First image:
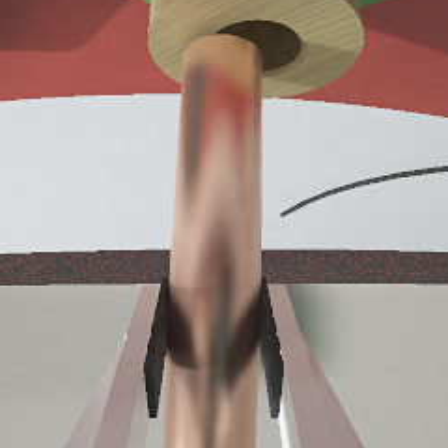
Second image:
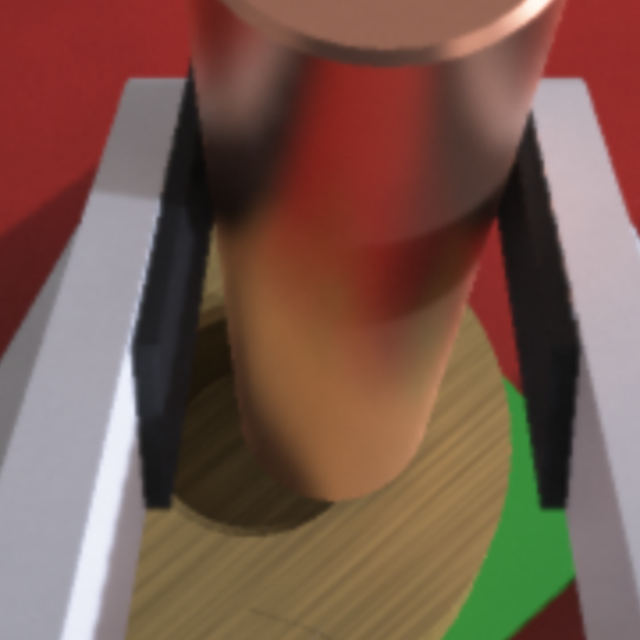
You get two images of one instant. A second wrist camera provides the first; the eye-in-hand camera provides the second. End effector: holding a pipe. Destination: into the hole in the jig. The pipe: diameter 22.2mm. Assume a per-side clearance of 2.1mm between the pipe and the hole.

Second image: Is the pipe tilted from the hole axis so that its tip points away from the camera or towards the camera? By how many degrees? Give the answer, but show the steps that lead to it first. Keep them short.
If it were straight, the pipe would be seen about 15° from end-on
It's seen about 14° from end-on
Its tail end leans 15 - 14 = 1° towards the camera, so its tip points away from the camera
So: away, 1°

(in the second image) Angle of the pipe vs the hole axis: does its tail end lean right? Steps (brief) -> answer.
Tip at (333, 406)
50 mm back along its center line: (346, 267)
If it were straight, that would be at (326, 258)
The difference has a component of 18.3 px right
At about 11.21 px/mm, that's 18.3 / 11.21 = 1.6 mm
Its tail end leans asin(1.6 / 50) = 2° that way, so its tip points left
So: yes
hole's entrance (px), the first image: (256, 51)
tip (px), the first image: (223, 58)
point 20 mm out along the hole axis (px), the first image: (259, 109)
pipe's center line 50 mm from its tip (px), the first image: (217, 221)
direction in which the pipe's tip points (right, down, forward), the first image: [0.04, -0.99, 0.14]
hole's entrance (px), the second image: (253, 414)
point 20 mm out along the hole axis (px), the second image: (242, 366)
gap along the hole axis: 2.6 mm
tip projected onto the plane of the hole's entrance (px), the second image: (333, 412)
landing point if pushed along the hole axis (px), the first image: (223, 51)
